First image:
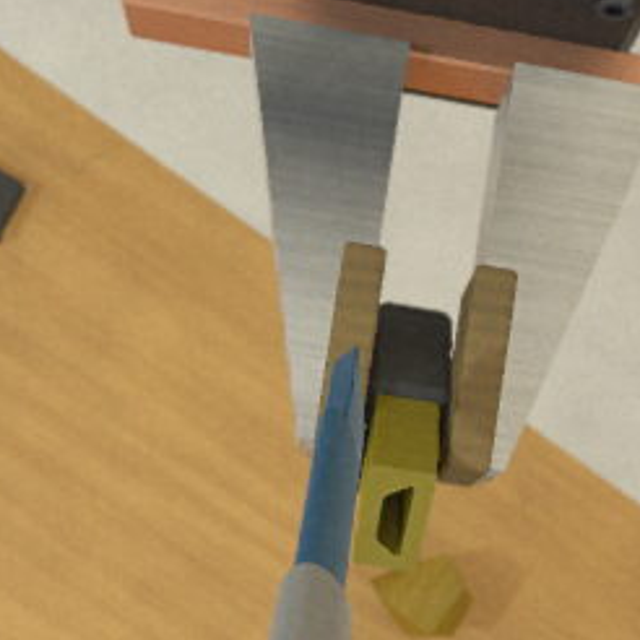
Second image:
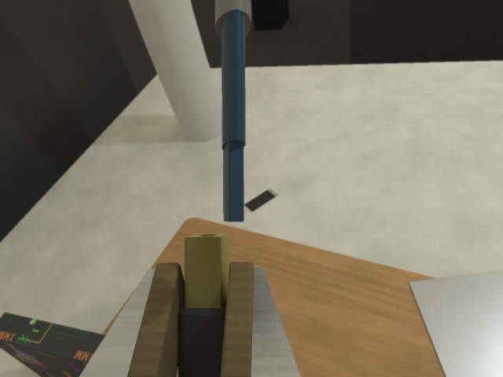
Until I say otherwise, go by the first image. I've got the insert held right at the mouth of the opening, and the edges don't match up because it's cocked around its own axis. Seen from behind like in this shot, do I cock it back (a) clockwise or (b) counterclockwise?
a
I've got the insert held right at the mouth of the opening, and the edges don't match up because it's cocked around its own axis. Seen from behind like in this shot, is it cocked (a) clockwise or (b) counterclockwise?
b
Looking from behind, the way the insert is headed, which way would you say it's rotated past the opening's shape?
Counterclockwise.
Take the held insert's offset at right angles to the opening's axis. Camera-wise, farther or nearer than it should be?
Nearer
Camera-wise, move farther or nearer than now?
Farther
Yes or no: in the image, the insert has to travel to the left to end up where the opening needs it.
No
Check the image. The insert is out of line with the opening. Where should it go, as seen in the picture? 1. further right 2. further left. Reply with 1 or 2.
1
